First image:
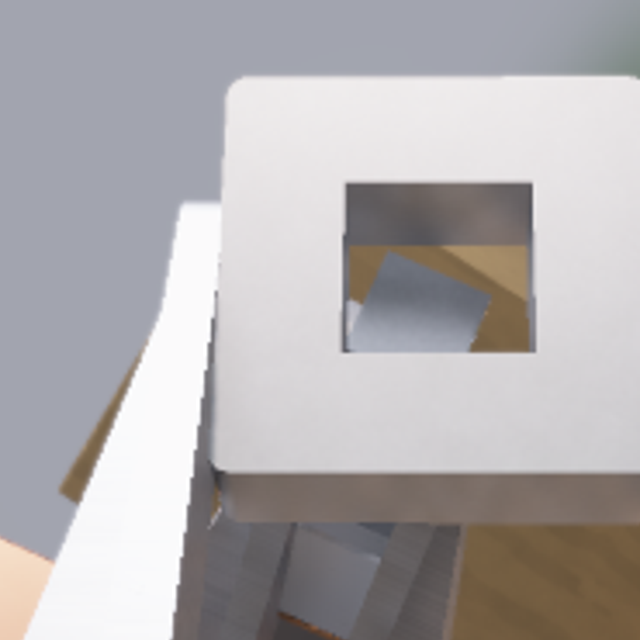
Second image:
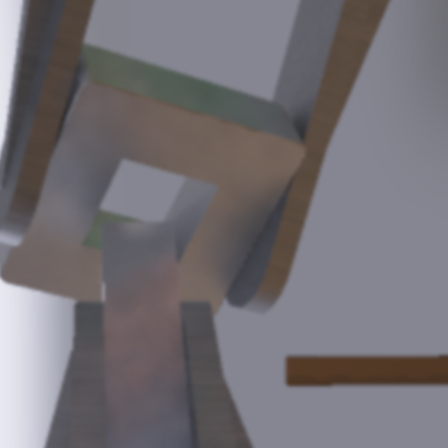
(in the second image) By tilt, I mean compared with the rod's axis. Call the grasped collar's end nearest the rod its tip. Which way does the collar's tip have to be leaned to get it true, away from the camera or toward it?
Away
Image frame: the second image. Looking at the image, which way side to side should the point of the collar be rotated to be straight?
Left
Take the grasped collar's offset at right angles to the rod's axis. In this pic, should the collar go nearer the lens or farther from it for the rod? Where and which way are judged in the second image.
Farther
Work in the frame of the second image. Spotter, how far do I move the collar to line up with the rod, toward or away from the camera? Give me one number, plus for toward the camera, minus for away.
-2 mm
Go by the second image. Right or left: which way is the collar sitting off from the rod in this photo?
right
